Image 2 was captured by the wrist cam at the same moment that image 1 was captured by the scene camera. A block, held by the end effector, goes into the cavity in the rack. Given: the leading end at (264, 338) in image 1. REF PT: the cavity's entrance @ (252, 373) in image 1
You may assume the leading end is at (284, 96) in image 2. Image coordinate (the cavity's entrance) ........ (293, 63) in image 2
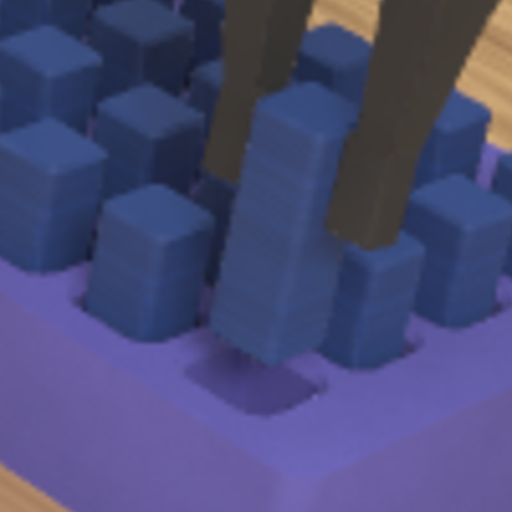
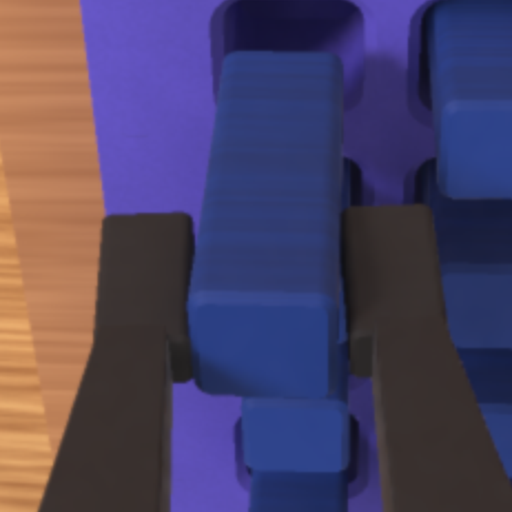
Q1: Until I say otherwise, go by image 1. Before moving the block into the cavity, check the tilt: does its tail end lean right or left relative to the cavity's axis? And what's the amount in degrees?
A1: 0 degrees
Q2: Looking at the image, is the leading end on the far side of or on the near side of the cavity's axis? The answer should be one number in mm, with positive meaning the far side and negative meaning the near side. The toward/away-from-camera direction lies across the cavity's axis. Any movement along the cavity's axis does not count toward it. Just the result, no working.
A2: -0.6
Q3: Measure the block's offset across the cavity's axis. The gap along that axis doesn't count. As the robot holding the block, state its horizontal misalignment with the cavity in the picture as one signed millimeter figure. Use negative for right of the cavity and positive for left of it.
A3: -0.7 mm
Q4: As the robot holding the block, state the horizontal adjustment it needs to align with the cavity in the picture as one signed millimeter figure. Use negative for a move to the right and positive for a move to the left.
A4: +0.7 mm
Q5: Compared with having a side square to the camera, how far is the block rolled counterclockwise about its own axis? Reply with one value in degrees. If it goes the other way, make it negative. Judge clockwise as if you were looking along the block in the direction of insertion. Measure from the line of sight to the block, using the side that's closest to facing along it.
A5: -35
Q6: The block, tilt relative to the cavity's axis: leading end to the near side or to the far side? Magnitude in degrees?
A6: 0 degrees
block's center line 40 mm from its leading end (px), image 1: (314, 116)
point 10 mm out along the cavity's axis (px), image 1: (263, 319)
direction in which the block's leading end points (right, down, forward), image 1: [-0.17, 0.87, 0.46]
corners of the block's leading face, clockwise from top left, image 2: (230, 53), (335, 54), (335, 138), (234, 136)
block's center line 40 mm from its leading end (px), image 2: (264, 339)
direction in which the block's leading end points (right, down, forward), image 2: [0.07, -0.56, 0.82]
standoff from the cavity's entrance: 7.0 mm
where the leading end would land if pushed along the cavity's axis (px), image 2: (286, 62)
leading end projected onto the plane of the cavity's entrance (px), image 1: (255, 376)
